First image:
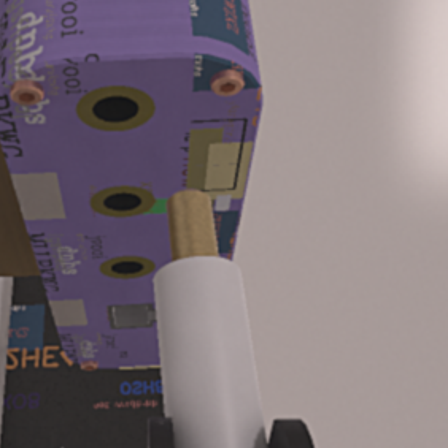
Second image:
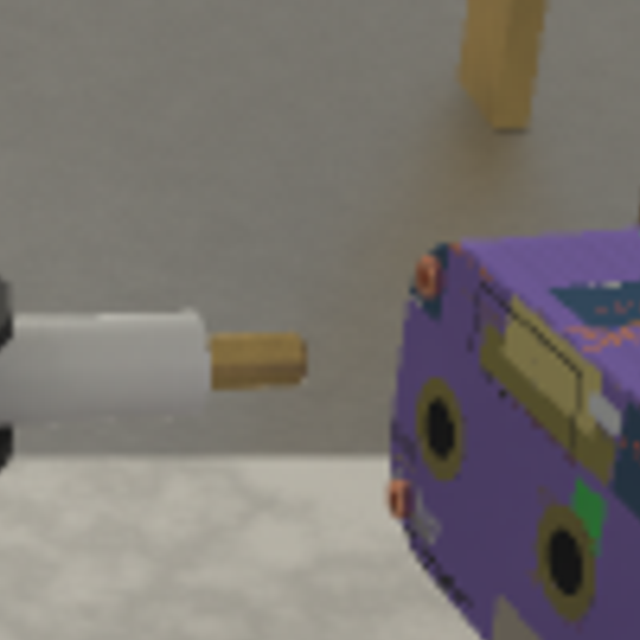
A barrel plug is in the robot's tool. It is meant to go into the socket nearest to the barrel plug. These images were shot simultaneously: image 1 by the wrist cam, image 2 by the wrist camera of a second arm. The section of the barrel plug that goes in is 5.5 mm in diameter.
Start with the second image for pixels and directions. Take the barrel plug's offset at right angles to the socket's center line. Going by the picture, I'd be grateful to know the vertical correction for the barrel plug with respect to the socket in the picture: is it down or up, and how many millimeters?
Down, 8.4 mm

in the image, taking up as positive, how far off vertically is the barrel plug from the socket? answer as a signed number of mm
+8.4 mm

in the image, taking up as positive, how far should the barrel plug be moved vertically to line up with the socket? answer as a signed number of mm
-8.4 mm

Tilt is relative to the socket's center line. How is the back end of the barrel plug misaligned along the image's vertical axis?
Tilted up

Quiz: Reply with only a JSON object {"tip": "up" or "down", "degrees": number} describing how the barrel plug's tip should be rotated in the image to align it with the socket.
{"tip": "up", "degrees": 3}

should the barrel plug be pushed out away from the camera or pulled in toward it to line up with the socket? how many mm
pushed out away from the camera, 2.2 mm

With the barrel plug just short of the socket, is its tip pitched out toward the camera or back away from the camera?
Out toward the camera

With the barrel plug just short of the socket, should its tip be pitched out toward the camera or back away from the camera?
Back away from the camera
